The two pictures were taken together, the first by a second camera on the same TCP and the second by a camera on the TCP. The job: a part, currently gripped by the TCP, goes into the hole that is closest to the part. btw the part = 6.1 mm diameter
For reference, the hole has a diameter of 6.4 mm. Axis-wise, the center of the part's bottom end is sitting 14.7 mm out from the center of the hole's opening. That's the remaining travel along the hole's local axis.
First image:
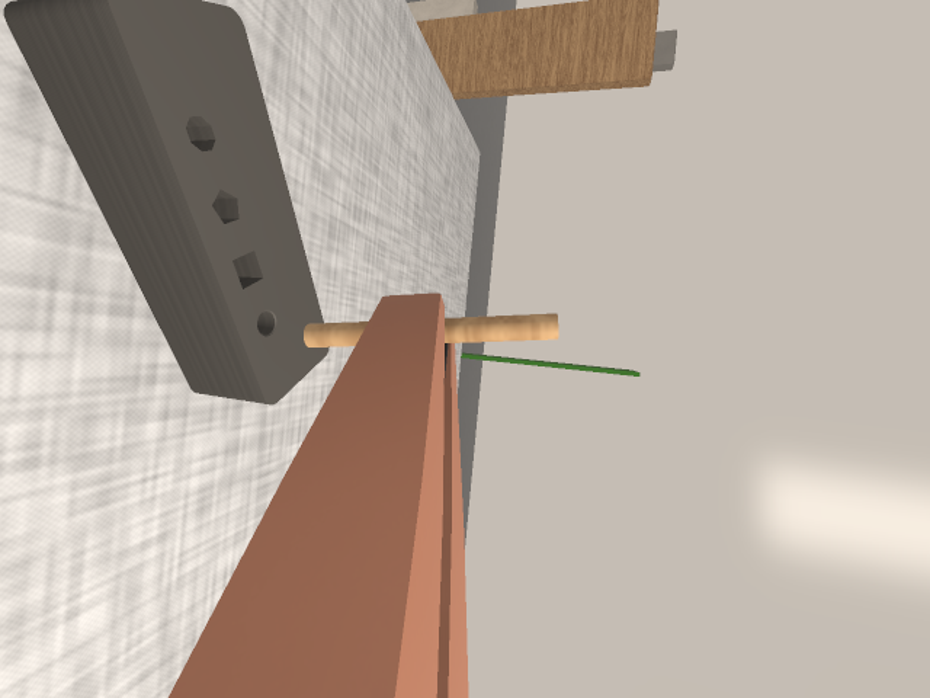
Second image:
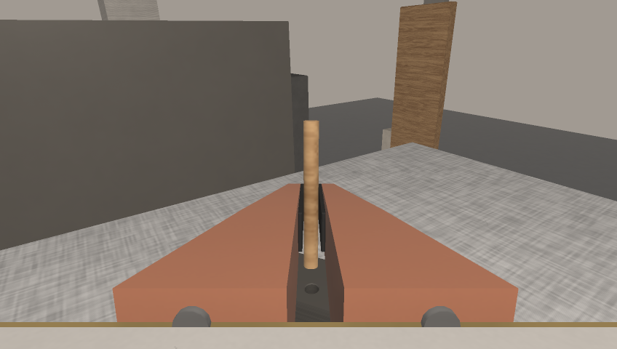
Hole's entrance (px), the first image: [267, 323]
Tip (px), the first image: [310, 335]
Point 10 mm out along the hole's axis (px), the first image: [299, 326]
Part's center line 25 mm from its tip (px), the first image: [404, 332]
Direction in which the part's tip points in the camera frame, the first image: [-0.99, 0.03, 0.15]
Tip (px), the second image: [310, 265]
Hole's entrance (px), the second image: [311, 288]
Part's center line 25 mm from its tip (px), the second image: [311, 210]
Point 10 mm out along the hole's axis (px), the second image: [311, 270]
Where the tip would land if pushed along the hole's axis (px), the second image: [311, 292]
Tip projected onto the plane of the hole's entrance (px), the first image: [262, 330]
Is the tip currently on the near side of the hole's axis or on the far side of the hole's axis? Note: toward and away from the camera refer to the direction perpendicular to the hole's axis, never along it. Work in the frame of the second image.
Near side
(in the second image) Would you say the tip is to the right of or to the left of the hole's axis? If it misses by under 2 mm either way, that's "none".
none
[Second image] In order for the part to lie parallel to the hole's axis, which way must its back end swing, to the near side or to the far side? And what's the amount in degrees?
10 degrees to the near side
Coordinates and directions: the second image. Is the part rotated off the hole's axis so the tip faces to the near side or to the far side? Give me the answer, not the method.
Near side
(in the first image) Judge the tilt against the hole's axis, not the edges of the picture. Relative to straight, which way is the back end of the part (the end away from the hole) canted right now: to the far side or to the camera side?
Far side
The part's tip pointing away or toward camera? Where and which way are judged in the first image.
toward
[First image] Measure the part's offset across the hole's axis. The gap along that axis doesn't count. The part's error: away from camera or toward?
Toward the camera.
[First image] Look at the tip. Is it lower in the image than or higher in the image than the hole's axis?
Lower
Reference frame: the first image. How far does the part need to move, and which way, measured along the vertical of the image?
2.1 mm toward the top
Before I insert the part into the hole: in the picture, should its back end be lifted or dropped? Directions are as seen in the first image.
Dropped
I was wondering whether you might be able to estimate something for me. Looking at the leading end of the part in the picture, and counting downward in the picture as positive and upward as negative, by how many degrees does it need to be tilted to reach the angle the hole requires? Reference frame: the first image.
-7°
